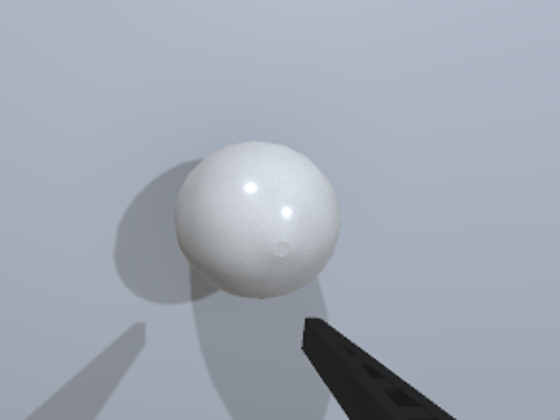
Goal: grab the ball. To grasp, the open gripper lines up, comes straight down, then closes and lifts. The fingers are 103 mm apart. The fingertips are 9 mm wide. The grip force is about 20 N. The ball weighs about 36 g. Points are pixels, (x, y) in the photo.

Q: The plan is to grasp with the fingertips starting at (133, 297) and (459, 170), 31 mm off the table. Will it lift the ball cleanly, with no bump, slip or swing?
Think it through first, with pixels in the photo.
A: Way in: clear.
The fingers overlap it by 18 mm from their tips.
Width at the pads: 46 mm
Once gripped, the pads press on it about 15° from head-on.
Weight: about 36 g
Center of mass: (253, 219), 7 mm horizontally from the middle of where it's gripped
The pads can hold that.
Answer: Yes
